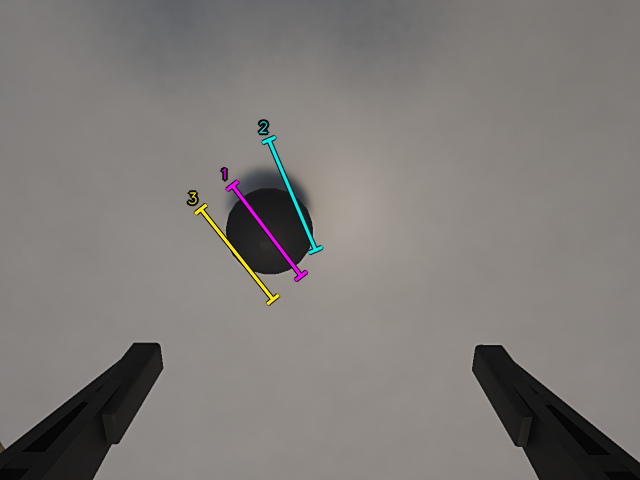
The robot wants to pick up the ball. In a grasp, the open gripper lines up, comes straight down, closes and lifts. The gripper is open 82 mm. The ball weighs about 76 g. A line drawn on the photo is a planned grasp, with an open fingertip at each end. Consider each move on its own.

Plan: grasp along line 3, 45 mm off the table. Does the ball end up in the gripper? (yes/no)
no

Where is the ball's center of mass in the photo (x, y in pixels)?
[270, 231]

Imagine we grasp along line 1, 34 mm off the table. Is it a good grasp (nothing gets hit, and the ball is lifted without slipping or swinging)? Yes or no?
Yes
